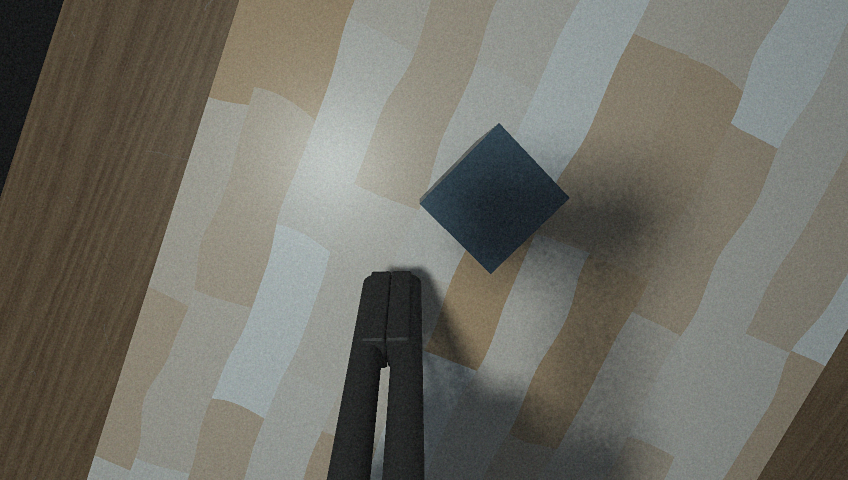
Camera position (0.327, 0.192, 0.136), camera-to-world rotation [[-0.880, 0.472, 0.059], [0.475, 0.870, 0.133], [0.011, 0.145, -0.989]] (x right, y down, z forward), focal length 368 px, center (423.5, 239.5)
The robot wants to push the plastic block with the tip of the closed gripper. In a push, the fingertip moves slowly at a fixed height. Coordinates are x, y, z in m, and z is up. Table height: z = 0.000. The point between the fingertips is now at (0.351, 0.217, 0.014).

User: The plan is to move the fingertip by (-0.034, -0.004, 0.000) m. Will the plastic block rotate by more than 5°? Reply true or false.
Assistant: true

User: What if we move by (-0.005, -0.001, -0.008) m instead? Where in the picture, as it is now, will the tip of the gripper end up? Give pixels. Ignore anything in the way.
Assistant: (405, 269)

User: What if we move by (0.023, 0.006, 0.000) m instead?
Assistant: (342, 329)

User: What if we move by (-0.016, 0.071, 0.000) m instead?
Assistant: (525, 429)
